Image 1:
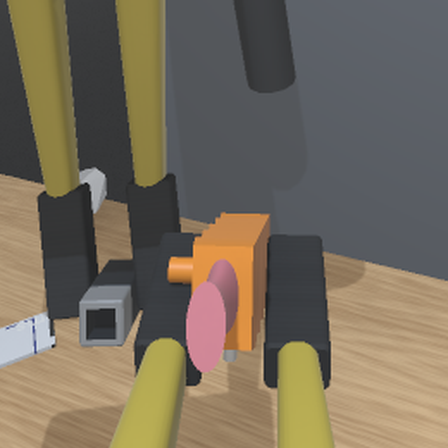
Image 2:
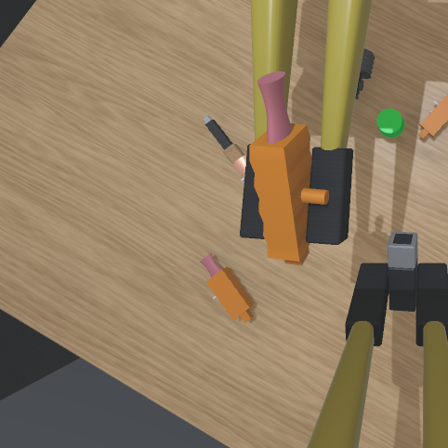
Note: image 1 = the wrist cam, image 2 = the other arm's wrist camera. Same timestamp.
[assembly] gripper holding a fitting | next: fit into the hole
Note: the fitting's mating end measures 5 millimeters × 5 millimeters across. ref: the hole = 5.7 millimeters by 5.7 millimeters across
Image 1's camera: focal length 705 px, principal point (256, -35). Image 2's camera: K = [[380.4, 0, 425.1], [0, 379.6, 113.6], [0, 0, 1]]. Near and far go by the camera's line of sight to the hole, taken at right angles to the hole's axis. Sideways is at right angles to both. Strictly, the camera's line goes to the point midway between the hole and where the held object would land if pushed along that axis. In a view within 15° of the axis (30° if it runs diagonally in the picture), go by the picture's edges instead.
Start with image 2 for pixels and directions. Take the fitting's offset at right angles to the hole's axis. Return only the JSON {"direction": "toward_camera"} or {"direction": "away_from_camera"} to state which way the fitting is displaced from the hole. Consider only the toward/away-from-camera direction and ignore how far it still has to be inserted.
{"direction": "toward_camera"}
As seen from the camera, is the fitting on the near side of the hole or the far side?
near
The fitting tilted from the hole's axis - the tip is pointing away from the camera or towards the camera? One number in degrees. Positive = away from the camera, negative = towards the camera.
9
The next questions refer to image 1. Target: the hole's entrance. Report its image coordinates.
(101, 324)
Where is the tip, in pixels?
(247, 248)
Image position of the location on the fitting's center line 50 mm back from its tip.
(211, 316)
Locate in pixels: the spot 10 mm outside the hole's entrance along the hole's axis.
(86, 349)
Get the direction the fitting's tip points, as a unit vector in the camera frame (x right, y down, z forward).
[0.08, 0.23, 0.97]
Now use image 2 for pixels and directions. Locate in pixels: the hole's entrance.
(403, 238)
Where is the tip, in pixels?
(297, 258)
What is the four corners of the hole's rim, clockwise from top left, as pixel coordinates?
(395, 233), (413, 234), (410, 244), (392, 243)
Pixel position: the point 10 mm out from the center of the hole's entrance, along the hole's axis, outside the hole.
(402, 209)
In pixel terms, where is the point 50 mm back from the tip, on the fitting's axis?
(274, 95)
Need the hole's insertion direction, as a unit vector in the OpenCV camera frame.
[0.00, 0.97, 0.24]
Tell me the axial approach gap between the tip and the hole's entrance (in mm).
1 mm
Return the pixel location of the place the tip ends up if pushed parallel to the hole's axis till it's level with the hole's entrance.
(297, 260)
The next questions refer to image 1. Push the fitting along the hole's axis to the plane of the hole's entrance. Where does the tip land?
(247, 247)
